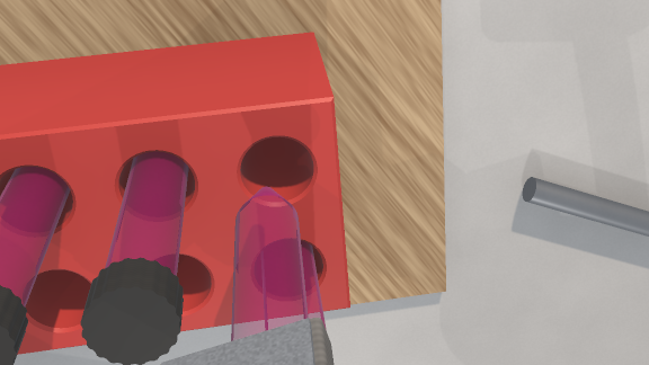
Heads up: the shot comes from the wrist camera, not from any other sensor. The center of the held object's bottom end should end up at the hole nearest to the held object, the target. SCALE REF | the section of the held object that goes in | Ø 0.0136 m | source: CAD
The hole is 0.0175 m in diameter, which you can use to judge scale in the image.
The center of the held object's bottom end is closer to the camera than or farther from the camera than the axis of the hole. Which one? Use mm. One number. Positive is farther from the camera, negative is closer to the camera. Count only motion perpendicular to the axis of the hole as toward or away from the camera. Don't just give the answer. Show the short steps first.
Tip at (266, 193), hole at (277, 171)
Gap along the axis ≈ 6.2 mm
Pushed straight in, it lands at (265, 180)
Its miss has a component of 6.9 px farther from the camera
Scale that way ≈ 3.72 px/mm
Offset = 6.9 / 3.72 = 1.9 mm
Answer: 1.9
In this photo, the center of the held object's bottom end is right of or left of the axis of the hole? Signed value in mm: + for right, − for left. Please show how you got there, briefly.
Tip at (266, 193), hole at (277, 171)
Gap along the axis ≈ 6.2 mm
Pushed straight in, it lands at (265, 180)
Its miss has a component of 12.9 px left
Scale that way ≈ 4.24 px/mm
Offset = 12.9 / 4.24 = 3.0 mm
Answer: -3.0
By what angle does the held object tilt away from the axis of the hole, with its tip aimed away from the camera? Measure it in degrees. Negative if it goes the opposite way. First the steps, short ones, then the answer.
If it were straight, the held object would be seen about 30° from end-on
It's seen about 31° from end-on
Its rear end leans 31 - 30 = 1° farther from the camera, so its tip points closer to the camera
Answer: -1
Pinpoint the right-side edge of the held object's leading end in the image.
(273, 192)
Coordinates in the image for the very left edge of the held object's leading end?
(258, 193)
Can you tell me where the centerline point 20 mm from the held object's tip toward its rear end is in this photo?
(267, 243)
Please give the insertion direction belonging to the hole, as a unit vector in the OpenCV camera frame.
[-0.13, -0.39, 0.91]
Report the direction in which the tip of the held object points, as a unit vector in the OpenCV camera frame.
[-0.11, -0.42, 0.90]
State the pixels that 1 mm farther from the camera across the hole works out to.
3.7
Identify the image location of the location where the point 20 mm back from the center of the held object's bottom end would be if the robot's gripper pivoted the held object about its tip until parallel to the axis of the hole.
(270, 240)
